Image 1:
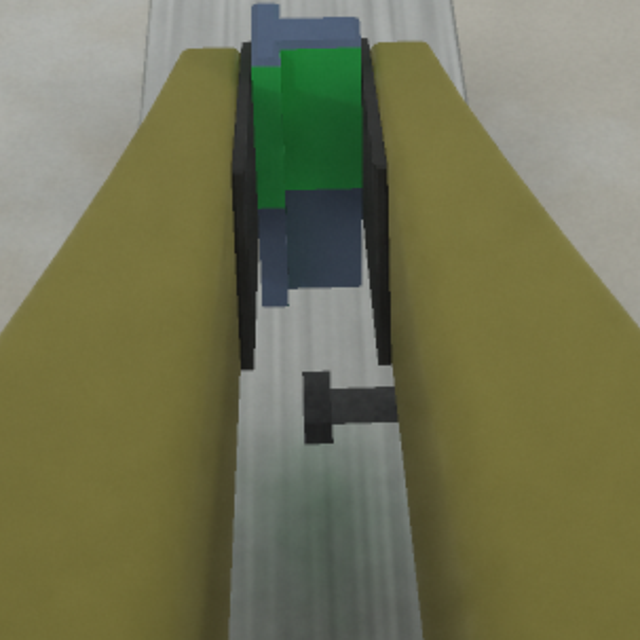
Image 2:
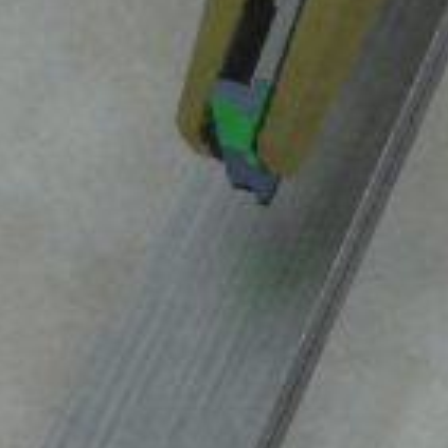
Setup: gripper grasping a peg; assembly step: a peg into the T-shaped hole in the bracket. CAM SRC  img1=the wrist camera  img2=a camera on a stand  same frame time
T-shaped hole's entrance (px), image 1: [353, 405]
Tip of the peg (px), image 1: [311, 276]
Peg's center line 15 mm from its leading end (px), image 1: [308, 144]
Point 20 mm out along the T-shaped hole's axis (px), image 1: [351, 239]
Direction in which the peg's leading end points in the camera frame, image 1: [-0.01, 0.79, 0.61]
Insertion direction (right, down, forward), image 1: [0.00, 0.79, 0.61]
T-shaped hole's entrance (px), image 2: [255, 183]
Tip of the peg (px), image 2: [253, 178]
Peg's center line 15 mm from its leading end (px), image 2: [244, 131]
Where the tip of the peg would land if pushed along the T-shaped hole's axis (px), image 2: [260, 211]
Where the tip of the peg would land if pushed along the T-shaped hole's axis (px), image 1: [314, 361]
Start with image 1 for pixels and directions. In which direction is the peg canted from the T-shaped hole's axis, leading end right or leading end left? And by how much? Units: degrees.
0°
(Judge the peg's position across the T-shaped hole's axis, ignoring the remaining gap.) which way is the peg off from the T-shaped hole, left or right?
left
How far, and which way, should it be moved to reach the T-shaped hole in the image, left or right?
3.5 mm right
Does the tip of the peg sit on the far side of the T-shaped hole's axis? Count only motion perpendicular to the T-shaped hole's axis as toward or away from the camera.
Yes
